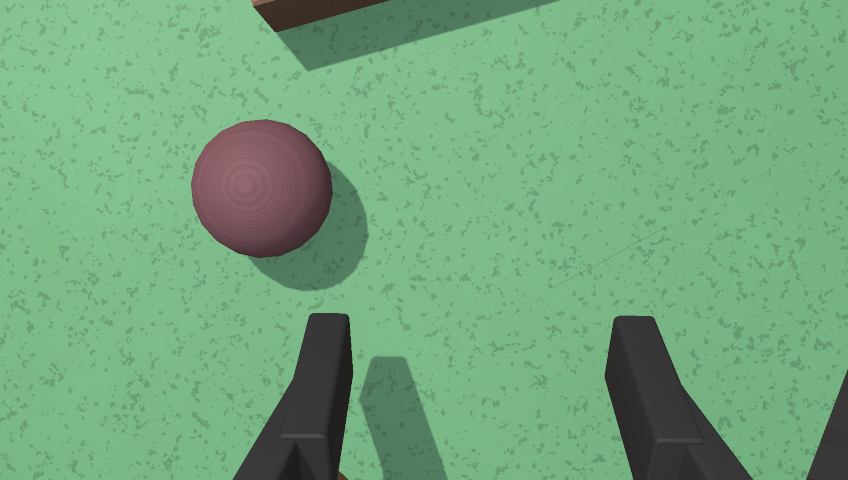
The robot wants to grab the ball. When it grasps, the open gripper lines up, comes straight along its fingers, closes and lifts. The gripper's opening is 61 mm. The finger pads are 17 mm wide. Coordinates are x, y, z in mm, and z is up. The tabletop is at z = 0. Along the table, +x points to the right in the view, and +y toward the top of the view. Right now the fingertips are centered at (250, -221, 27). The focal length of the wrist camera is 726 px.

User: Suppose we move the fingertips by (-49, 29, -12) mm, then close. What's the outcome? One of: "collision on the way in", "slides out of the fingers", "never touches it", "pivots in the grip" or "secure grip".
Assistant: secure grip

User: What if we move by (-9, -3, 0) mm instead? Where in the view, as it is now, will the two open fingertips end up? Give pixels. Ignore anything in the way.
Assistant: (314, 356) and (570, 359)

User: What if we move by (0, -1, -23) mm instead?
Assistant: (361, 335) and (588, 337)
